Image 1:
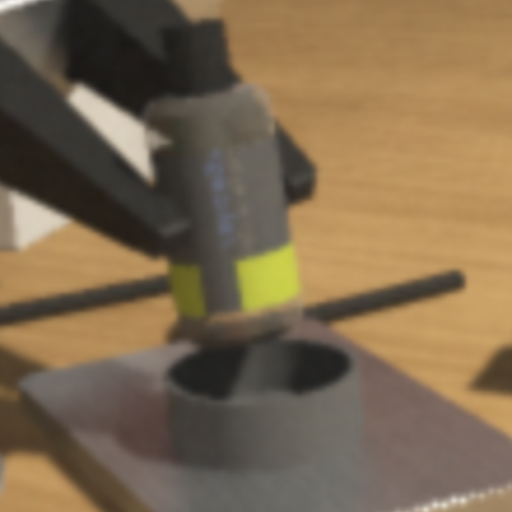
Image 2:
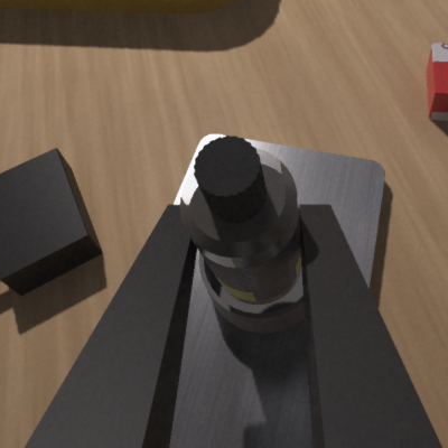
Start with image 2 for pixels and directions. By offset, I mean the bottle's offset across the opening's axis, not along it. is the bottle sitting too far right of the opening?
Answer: no
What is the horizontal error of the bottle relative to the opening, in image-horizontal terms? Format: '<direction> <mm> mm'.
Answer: left 1.0 mm
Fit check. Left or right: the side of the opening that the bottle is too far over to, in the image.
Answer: Left
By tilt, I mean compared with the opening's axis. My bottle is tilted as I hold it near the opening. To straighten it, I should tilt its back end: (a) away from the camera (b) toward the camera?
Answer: a
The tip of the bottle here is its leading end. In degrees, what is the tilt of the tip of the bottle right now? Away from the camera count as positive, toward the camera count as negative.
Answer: +7°
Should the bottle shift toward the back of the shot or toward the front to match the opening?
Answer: Toward the back
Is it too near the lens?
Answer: Yes
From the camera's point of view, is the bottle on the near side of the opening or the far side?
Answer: The near side.
